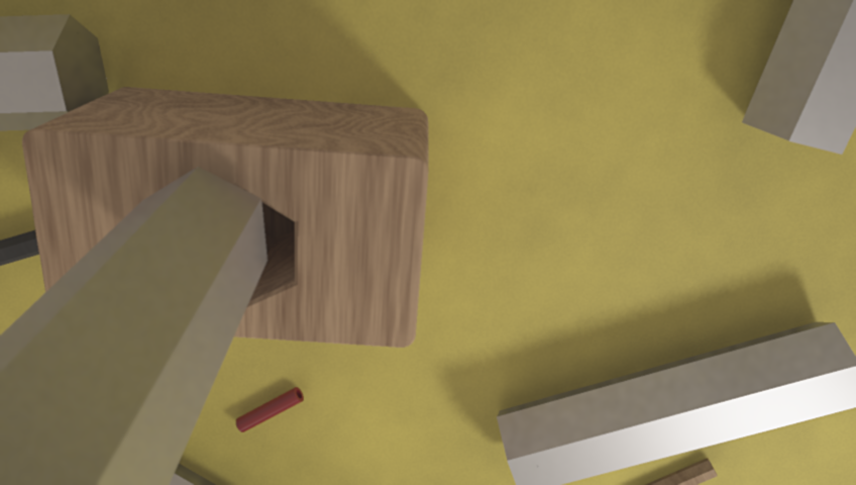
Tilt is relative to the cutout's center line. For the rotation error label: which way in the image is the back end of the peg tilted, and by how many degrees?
Right, 2°
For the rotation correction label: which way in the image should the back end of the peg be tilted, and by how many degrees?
Left, 2°
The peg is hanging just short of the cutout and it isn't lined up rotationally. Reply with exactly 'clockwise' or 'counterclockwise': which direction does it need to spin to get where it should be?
clockwise
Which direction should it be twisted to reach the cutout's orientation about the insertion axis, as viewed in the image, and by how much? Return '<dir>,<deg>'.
clockwise,4
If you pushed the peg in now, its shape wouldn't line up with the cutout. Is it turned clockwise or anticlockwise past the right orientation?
It's turned anticlockwise past it.
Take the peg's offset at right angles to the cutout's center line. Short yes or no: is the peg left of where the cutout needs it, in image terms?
Yes
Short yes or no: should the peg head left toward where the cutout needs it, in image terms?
No
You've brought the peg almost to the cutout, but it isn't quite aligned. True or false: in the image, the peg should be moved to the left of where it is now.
False
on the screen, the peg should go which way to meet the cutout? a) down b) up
a
